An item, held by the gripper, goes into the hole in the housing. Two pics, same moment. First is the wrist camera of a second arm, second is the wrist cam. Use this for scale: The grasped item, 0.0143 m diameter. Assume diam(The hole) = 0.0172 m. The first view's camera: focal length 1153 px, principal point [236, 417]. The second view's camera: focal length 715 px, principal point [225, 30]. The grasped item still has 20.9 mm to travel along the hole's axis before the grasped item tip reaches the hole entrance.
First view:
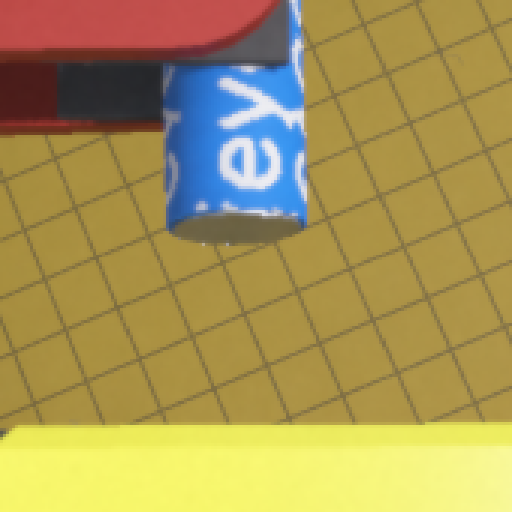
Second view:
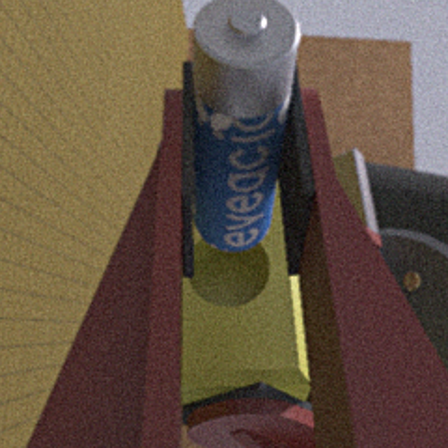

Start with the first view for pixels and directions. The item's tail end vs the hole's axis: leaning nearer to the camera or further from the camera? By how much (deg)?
0°
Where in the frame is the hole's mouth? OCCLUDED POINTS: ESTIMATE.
[245, 435]
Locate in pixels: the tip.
[236, 229]
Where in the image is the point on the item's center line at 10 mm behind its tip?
[234, 133]
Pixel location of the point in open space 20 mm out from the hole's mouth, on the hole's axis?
[243, 238]
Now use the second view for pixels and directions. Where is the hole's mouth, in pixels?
[228, 266]
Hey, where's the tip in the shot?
[232, 216]
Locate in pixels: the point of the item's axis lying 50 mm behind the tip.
[246, 26]
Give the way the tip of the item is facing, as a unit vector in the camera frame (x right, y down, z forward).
[-0.03, 0.69, 0.72]
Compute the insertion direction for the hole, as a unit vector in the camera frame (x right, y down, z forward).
[-0.03, 0.71, 0.71]
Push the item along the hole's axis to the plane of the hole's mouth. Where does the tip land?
[228, 269]
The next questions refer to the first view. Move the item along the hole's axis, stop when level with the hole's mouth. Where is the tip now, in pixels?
[238, 435]
